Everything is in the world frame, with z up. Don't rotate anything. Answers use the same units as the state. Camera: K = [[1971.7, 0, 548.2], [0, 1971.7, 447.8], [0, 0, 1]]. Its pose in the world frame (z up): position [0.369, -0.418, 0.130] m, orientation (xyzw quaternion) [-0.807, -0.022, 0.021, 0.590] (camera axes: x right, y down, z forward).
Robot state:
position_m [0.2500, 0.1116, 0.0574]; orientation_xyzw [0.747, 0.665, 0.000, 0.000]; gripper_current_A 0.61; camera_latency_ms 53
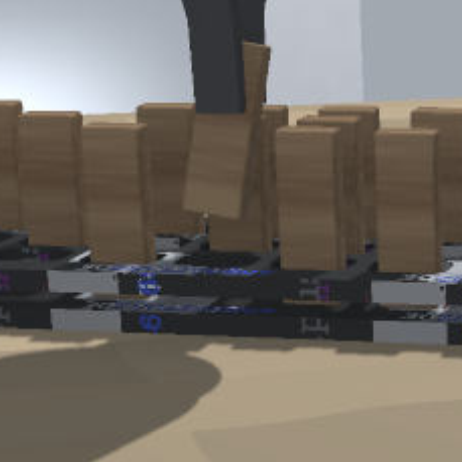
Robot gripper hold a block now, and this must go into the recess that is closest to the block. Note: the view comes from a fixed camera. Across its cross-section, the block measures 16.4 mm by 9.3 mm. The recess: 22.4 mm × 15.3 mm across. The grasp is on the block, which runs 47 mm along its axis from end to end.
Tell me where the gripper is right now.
[0.2500, 0.1116, 0.0574]

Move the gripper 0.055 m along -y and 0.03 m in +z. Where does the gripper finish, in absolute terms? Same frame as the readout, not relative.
[0.2500, 0.0566, 0.0874]

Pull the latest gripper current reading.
0.61 A
